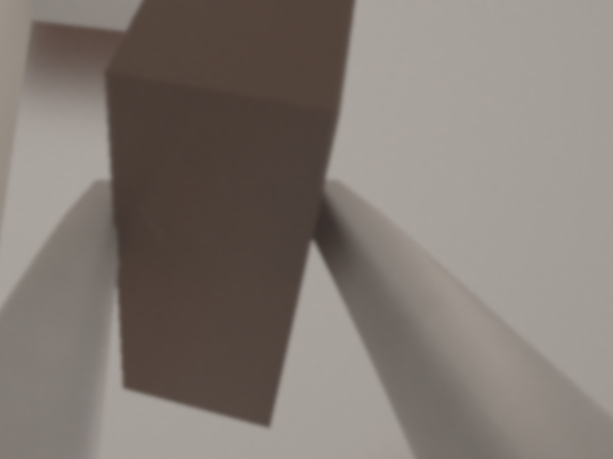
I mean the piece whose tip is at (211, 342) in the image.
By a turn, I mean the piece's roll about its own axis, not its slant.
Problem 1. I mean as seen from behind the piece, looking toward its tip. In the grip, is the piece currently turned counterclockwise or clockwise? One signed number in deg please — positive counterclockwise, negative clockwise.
-16

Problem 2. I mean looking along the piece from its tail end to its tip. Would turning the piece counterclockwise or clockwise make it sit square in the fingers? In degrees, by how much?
Counterclockwise, 16°

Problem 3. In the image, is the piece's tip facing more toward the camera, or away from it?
Away

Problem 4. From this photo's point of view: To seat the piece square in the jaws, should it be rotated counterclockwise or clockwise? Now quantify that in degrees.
Counterclockwise, 16°
